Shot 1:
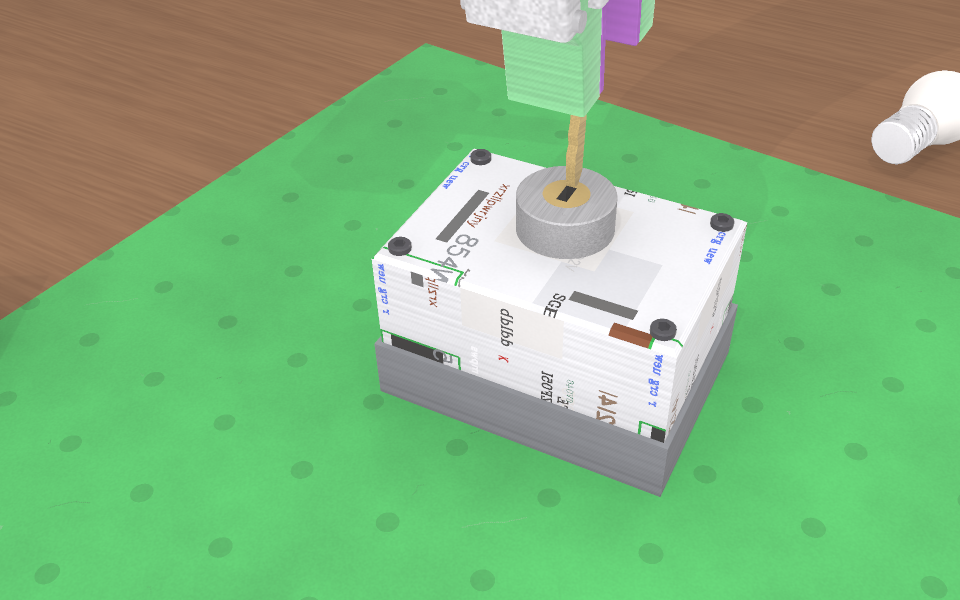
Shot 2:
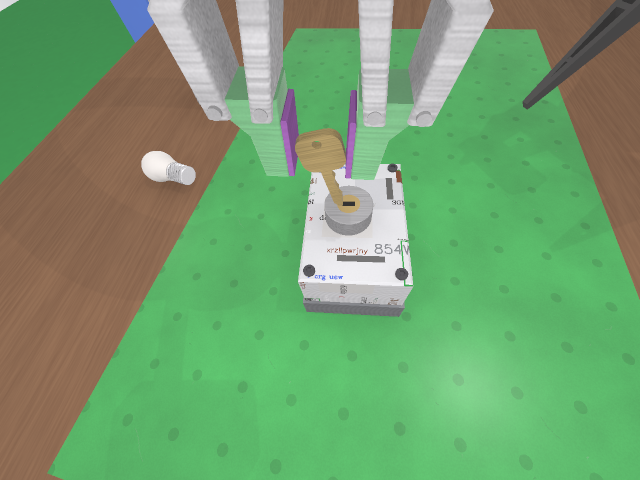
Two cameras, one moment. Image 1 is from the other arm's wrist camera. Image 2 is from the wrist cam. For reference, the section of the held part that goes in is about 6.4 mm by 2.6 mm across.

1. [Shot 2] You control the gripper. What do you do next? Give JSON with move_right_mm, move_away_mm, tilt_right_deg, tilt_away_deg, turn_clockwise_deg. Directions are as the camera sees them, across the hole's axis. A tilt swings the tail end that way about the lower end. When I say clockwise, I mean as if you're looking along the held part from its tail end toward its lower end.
{"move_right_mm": 3.8, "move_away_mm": 0.1, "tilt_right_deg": 12, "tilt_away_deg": 3, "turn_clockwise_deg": 0}
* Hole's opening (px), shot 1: (566, 193)
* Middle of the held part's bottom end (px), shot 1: (571, 184)
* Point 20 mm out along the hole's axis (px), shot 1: (569, 127)
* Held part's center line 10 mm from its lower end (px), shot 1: (574, 148)
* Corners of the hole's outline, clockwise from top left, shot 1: (566, 185), (577, 188), (566, 202), (555, 199)
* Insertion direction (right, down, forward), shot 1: [0.02, 0.75, 0.67]
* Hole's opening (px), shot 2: (348, 203)
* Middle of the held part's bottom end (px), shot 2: (341, 203)
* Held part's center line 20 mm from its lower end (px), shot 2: (331, 179)
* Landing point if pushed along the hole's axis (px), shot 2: (341, 203)
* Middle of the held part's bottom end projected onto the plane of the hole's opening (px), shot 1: (571, 185)
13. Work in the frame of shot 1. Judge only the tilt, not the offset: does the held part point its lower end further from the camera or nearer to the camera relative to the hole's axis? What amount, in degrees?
Nearer, 12 degrees
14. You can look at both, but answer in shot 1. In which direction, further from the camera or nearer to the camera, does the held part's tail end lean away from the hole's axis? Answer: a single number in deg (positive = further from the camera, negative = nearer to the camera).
12
